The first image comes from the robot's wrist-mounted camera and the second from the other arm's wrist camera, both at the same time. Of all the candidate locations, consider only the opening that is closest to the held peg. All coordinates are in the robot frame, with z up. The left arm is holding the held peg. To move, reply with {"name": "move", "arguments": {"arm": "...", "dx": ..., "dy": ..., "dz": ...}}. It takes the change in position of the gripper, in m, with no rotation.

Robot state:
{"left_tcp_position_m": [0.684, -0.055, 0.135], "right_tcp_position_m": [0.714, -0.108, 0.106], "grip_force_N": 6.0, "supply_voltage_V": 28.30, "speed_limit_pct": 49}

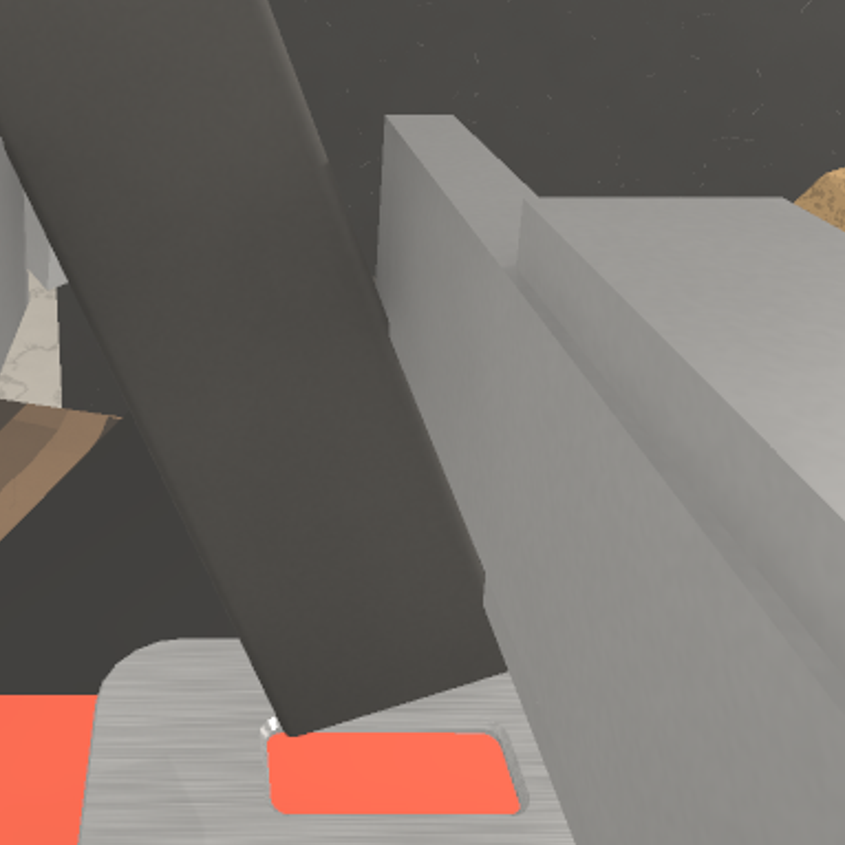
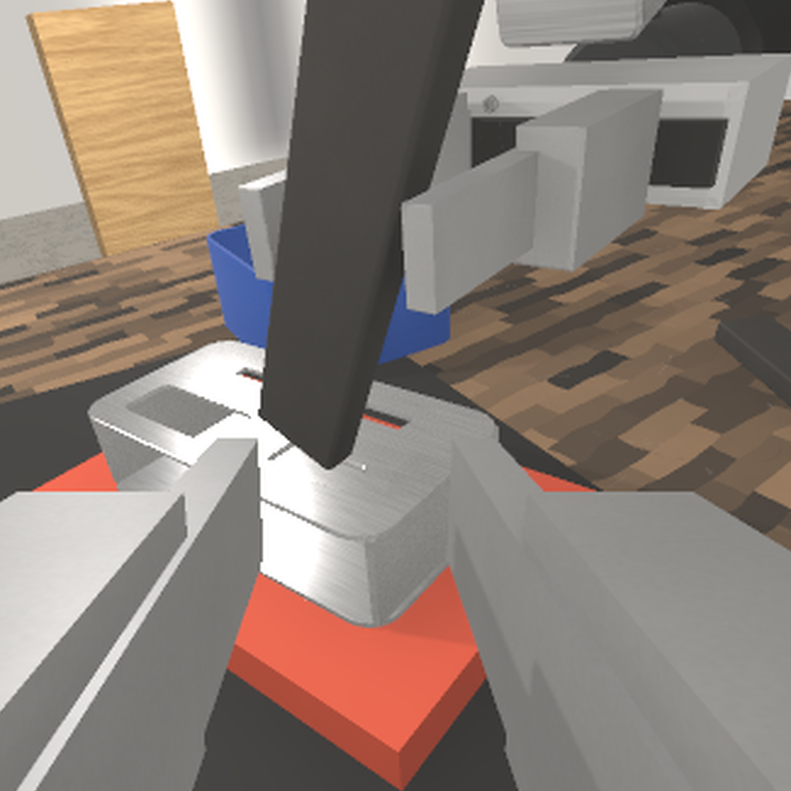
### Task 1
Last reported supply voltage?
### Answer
28.30 V

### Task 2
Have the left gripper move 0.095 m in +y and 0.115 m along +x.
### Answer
{"name": "move", "arguments": {"arm": "left", "dx": 0.115, "dy": 0.095, "dz": 0.000}}
